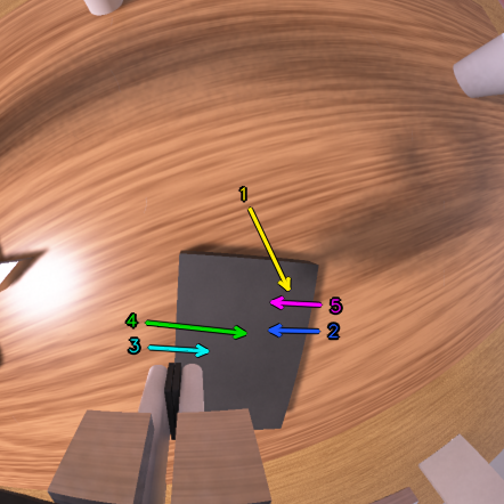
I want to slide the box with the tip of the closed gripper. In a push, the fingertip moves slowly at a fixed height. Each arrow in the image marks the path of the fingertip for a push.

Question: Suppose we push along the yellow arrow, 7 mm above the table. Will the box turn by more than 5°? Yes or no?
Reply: Yes
